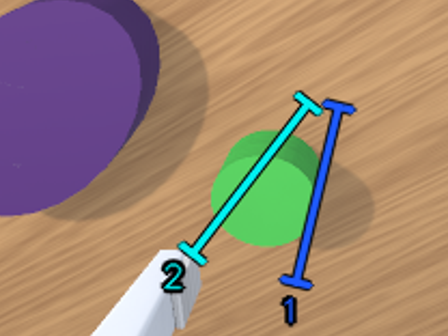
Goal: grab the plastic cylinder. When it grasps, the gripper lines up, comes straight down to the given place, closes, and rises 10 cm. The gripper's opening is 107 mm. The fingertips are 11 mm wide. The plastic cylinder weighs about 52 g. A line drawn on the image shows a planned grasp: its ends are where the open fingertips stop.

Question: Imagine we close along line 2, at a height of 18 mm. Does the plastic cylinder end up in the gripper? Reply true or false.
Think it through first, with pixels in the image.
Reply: Open fingertips: [192, 253] and [308, 103]
Way in: clear.
The fingers overlap it by 9 mm from their tips.
Width at the pads: 49 mm
Once gripped, the pads press on it about 10° from head-on.
Weight: about 52 g
Center of mass: [269, 187], 11 mm horizontally from the middle of where it's gripped
The pads can hold that.
Answer: true
